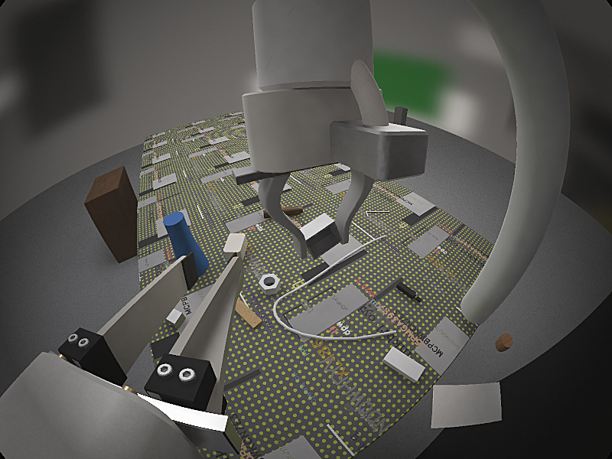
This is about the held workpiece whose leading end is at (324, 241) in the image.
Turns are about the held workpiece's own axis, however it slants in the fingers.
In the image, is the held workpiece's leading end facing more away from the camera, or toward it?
Toward

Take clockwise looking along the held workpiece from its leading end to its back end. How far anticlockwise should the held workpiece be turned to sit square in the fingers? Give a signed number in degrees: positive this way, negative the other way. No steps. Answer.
-19

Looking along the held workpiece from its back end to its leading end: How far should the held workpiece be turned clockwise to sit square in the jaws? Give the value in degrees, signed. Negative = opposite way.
-19
